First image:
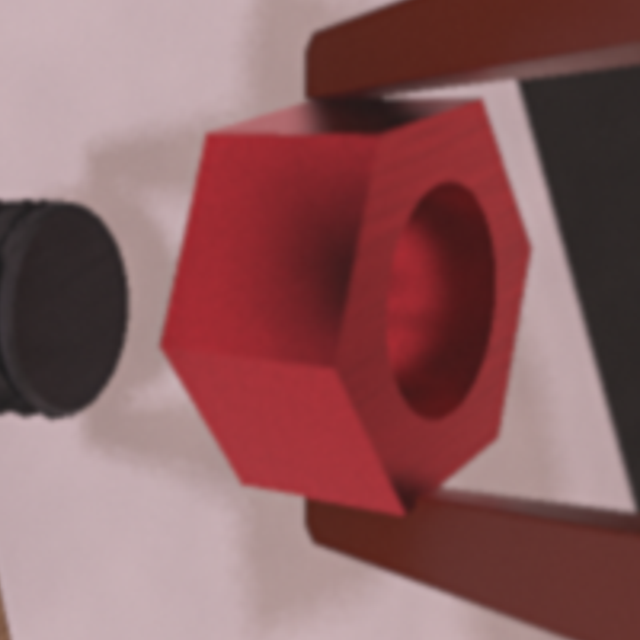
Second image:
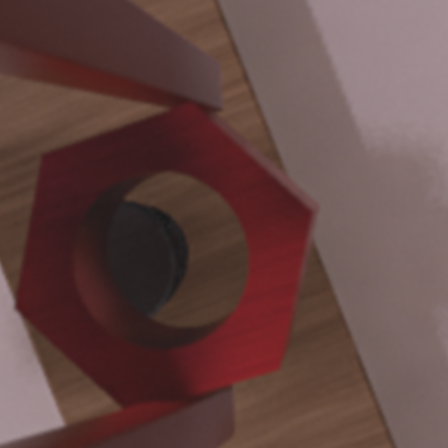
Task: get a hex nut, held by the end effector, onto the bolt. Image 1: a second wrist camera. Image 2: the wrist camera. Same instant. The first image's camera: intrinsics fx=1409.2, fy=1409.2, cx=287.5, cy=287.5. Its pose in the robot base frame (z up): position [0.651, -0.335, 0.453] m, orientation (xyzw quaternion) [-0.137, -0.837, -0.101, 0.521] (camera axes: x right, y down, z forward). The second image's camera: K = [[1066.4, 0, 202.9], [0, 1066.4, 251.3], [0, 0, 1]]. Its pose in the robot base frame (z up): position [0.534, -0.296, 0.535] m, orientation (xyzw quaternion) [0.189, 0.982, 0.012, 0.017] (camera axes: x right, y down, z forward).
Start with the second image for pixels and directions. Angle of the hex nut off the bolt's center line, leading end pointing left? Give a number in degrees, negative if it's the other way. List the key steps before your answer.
Leading end at (184, 249)
10 mm back along its center line: (170, 255)
If it were straight, that would be at (180, 251)
The difference has a component of 9.9 px left
At about 8.23 px/mm, that's 9.9 / 8.23 = 1.2 mm
Its back end leans asin(1.2 / 10) = 7° that way, so its leading end points right
Answer: -7

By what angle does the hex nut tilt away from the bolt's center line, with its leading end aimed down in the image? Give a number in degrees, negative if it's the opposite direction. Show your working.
Leading end at (184, 249)
10 mm back along its center line: (170, 255)
If it were straight, that would be at (180, 251)
The difference has a component of 4.4 px down in the image
At about 8.24 px/mm, that's 4.4 / 8.24 = 0.5 mm
Its back end leans asin(0.5 / 10) = 3° that way, so its leading end points up in the image
Answer: -3

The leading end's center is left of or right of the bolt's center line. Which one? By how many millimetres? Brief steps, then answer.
Leading end at (184, 249), bolt at (108, 266)
Gap along the axis ≈ 14.5 mm
Pushed straight on, it lands at (189, 246)
Its miss has a component of 80.2 px right
Scale that way ≈ 6.91 px/mm
Offset = 80.2 / 6.91 = 11.6 mm
Answer: 11.6 mm right

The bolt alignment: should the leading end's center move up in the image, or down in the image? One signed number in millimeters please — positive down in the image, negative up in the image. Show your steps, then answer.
Leading end at (184, 249), bolt at (108, 266)
Gap along the axis ≈ 14.5 mm
Pushed straight on, it lands at (189, 246)
Its miss has a component of 20.3 px up in the image
Scale that way ≈ 6.92 px/mm
Offset = 20.3 / 6.92 = 2.9 mm
Answer: 2.9
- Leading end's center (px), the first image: (279, 286)
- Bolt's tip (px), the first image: (75, 309)
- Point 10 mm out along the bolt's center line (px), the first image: (171, 313)
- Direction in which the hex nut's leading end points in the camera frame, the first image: [-0.84, -0.08, 0.54]
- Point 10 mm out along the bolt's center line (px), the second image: (100, 269)
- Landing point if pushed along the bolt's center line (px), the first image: (145, 282)

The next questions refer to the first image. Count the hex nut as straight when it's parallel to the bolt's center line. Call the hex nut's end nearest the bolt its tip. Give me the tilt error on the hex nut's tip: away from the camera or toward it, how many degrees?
Away from the camera, 7°
